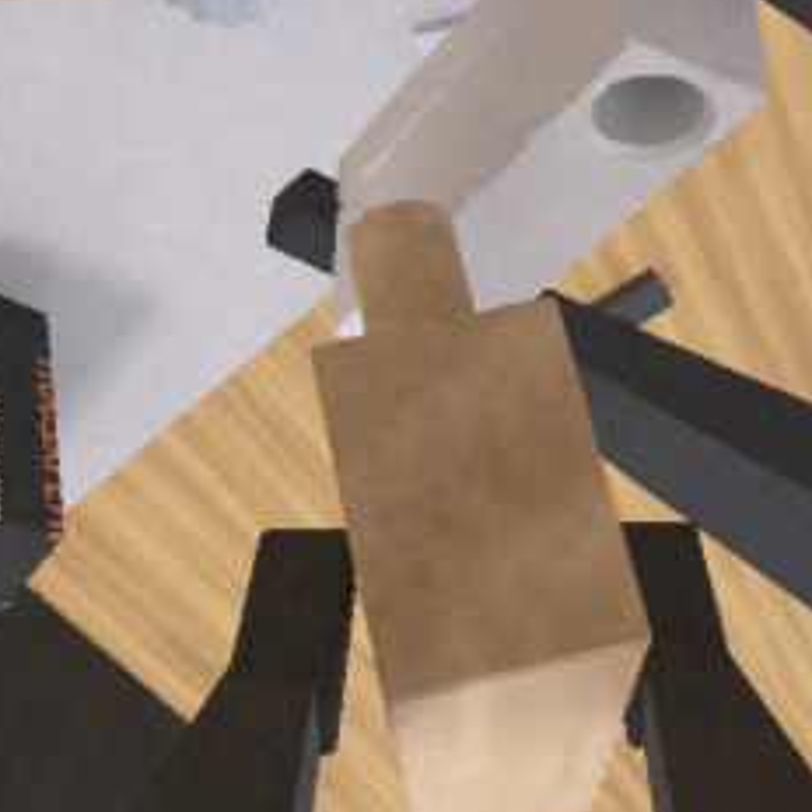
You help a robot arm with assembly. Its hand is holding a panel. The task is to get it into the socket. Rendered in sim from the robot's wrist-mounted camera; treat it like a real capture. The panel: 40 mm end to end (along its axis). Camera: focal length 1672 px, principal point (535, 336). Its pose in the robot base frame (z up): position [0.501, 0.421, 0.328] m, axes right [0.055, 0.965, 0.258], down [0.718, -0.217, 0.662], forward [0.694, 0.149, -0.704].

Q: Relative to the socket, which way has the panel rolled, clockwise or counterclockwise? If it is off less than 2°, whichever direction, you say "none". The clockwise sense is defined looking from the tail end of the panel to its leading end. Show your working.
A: Across its leading end, its midline runs from (359, 339) to (451, 320)
Matched to the socket, that would run from (364, 327) to (445, 332)
So it's rolled about 31° counterclockwise
=> counterclockwise
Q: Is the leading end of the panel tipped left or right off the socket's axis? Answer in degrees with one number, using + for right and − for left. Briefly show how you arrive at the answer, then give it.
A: Leading end at (405, 329)
30 mm back along its center line: (482, 649)
If it were straight, that would be at (402, 649)
The difference has a component of 79.4 px right
At about 12.34 px/mm, that's 79.4 / 12.34 = 6.4 mm
Its tail end leans asin(6.4 / 30) = 12° that way, so its leading end points left
=> -12
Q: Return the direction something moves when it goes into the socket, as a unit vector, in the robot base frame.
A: [-0.26, 0.23, -0.94]
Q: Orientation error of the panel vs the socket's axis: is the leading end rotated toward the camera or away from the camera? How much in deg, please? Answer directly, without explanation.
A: 5° toward
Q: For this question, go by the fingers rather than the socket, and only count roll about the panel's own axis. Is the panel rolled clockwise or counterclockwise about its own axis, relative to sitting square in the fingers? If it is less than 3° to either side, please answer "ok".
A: ok
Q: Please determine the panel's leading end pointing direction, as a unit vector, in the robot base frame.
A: [-0.35, 0.02, -0.94]
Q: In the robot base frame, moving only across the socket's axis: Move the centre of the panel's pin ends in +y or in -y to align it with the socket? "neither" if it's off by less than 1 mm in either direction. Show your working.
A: Move right ≈ 11.3 mm, along [0.07, 0.97, 0.22]
Move away from the camera ≈ -0.4 mm, along [0.96, -0.01, -0.27]
y: 11.3 × 0.97 + -0.4 × -0.01 = 11.0 mm
=> +y
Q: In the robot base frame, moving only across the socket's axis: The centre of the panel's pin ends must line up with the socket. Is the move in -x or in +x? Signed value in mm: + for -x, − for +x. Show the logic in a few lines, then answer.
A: Move right ≈ 11.3 mm, along [0.07, 0.97, 0.22]
Move away from the camera ≈ -0.4 mm, along [0.96, -0.01, -0.27]
x: 11.3 × 0.07 + -0.4 × 0.96 = 0.4 mm
=> -0.4
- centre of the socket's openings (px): (529, 229)
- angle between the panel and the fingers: 43°
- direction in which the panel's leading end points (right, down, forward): [-0.24, -0.88, 0.42]
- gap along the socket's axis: 10.6 mm
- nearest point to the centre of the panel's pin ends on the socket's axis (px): (532, 326)
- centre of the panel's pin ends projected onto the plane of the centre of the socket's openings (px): (406, 232)
